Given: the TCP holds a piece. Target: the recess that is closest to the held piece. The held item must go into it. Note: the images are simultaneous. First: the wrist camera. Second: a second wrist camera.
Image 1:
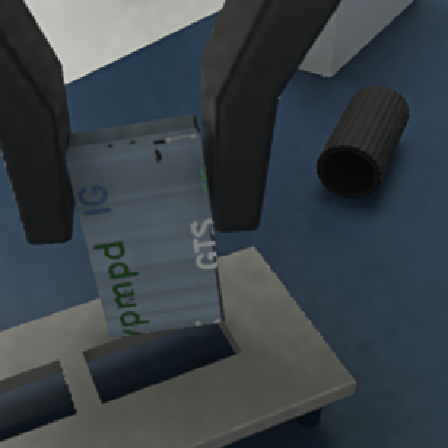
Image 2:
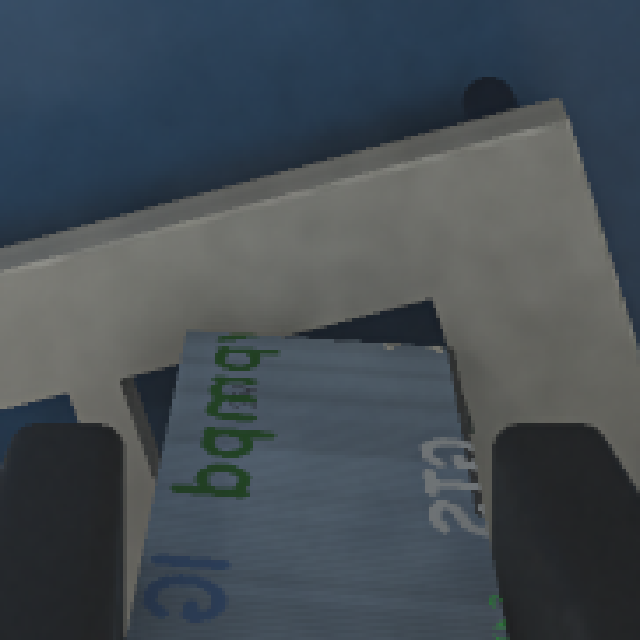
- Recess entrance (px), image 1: [161, 351]
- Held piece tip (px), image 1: [166, 320]
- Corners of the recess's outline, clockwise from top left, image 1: [81, 351], [213, 305], [242, 352], [101, 404]
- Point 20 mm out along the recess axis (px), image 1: [151, 279]
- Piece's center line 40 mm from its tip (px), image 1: [131, 134]
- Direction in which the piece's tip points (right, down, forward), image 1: [0.16, 0.84, 0.53]
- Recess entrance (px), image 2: [296, 406]
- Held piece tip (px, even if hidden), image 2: [318, 376]
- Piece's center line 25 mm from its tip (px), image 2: [317, 589]
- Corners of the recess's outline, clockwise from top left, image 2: [118, 379], [432, 298], [475, 432], [164, 510]
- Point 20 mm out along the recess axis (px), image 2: [307, 613]
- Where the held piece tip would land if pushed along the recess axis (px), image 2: [316, 352]
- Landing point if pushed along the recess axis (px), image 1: [167, 330]
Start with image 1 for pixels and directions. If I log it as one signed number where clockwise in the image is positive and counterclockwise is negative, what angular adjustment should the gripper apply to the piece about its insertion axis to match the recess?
-18°
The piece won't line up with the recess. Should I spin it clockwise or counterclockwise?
Spin it 18° counterclockwise.
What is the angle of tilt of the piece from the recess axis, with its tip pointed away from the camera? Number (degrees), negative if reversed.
-10
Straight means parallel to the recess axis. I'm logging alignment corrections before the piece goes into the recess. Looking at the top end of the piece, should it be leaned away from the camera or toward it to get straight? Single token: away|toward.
toward
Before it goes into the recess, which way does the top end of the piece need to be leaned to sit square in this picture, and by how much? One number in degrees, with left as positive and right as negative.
-3°
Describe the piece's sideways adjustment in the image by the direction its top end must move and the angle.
Right, 3°
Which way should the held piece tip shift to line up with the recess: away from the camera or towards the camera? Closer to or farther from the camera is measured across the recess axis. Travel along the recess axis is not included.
Towards
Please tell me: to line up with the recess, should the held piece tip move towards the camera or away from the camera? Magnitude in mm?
Towards, 5.0 mm
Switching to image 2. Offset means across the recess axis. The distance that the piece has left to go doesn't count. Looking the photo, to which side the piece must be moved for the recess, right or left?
Left
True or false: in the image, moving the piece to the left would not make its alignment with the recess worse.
True
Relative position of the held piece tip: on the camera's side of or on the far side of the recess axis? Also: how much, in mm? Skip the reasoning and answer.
Camera's side, 4.9 mm
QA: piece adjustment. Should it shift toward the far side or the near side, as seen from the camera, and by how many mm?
Far side, 4.9 mm
